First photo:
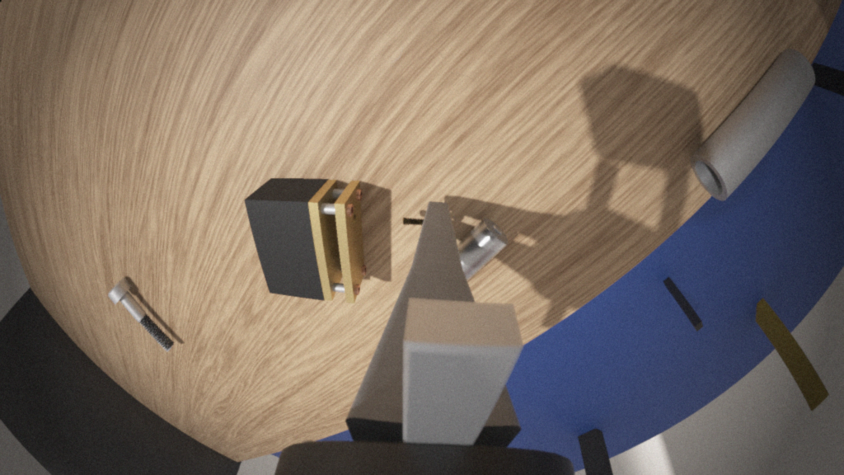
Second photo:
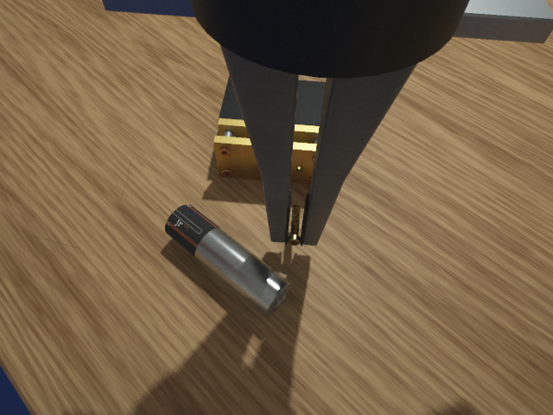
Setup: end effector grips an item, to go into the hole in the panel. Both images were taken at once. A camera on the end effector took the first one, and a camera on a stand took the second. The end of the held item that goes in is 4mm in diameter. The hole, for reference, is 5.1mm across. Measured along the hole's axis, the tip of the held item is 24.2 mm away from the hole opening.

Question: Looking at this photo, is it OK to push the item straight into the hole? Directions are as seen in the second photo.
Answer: Yes. It's lined up and straight, so guide it straight in.

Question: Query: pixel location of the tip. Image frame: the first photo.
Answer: (402, 220)

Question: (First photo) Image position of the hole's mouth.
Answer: (354, 217)

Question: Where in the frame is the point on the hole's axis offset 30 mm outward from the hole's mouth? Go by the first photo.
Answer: (414, 221)

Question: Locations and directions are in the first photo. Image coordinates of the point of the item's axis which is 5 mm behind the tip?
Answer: (413, 221)

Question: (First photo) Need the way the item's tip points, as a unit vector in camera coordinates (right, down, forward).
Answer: [-1.00, -0.06, 0.01]

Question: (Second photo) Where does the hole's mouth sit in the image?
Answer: (299, 168)

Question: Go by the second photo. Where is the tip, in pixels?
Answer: (296, 205)

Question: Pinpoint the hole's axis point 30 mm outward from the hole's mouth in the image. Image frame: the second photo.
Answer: (295, 216)

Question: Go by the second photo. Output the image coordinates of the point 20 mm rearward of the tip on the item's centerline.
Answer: (293, 241)

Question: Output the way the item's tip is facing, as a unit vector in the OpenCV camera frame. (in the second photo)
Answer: [0.09, -0.84, 0.54]

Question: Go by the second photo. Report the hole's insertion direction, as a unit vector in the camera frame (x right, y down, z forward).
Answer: [0.09, -0.83, 0.55]

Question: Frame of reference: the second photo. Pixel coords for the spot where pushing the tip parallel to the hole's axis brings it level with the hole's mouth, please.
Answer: (299, 168)

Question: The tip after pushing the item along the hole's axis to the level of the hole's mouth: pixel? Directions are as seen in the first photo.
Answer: (354, 217)
